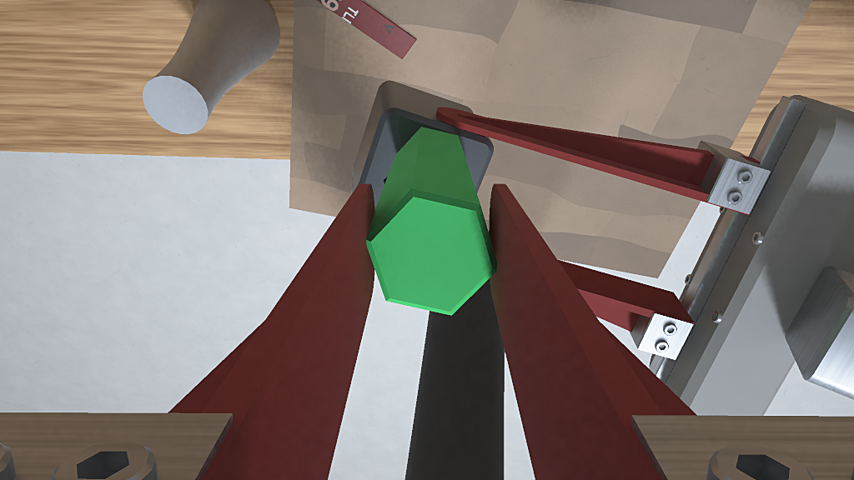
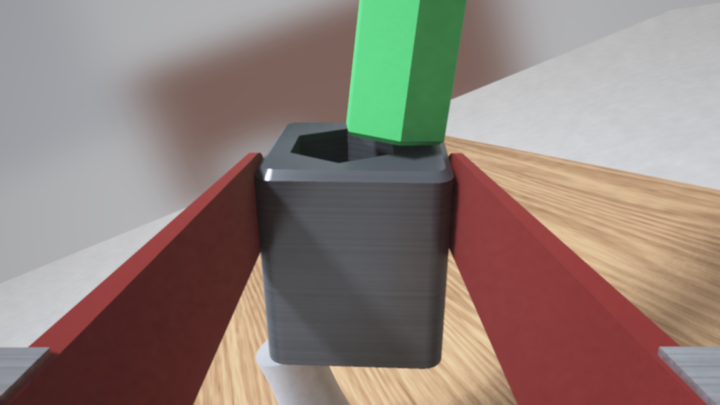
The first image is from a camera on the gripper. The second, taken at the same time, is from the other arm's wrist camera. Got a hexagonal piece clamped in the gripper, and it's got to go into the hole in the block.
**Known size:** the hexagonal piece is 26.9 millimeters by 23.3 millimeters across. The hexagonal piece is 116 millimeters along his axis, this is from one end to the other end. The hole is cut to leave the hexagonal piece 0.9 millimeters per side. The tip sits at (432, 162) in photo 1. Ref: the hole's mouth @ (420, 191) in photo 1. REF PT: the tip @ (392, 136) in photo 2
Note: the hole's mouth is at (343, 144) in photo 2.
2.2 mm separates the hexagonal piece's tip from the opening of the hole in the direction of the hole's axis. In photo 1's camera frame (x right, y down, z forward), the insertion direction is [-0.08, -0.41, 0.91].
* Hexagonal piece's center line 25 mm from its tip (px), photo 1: (432, 174)
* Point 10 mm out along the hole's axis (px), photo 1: (422, 200)
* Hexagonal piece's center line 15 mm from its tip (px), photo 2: (400, 75)
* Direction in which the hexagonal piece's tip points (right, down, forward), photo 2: [-0.11, 0.95, 0.28]
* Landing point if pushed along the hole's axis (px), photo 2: (392, 144)
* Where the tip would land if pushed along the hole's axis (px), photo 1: (431, 160)
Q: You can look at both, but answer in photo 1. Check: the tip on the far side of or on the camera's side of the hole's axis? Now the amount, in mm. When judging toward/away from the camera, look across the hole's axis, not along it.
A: 10.5 mm to the camera's side
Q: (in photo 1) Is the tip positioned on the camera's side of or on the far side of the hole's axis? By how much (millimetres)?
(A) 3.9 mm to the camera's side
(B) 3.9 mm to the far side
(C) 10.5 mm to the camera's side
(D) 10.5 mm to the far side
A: C
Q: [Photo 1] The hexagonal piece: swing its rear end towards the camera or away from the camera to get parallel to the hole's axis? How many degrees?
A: 10 degrees away
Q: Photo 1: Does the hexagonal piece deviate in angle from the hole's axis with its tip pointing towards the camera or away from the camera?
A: Away
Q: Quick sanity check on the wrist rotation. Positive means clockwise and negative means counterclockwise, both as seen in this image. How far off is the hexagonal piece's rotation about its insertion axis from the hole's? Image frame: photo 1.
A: -6°
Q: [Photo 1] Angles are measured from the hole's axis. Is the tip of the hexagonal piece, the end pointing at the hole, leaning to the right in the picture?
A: Yes
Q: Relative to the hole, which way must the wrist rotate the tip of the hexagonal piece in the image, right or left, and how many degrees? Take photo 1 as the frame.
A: Left, 3 degrees
